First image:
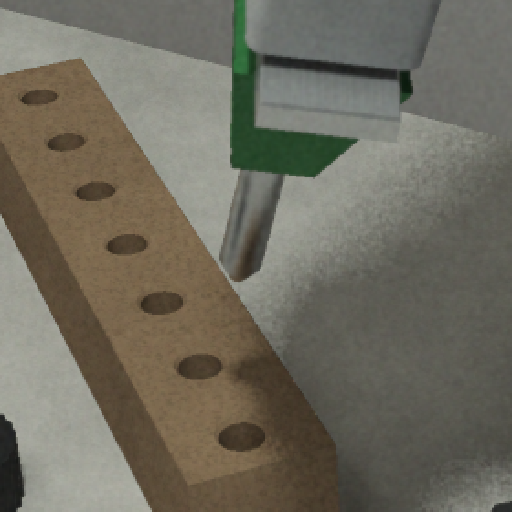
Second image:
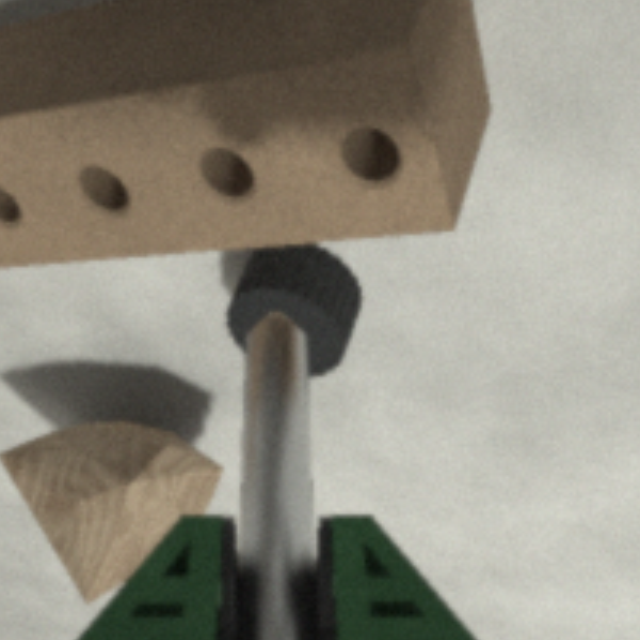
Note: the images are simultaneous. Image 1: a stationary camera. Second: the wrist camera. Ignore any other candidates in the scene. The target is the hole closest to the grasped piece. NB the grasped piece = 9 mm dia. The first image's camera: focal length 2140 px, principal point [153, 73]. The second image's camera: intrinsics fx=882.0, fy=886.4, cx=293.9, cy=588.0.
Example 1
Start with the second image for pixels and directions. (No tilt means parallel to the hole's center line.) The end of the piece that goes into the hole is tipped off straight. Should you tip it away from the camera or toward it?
toward
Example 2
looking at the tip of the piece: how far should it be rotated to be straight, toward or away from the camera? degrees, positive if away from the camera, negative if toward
-17°
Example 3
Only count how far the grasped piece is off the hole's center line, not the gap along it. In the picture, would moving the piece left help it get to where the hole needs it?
No
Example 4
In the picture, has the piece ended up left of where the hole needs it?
Yes
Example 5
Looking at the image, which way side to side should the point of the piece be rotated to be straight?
Right
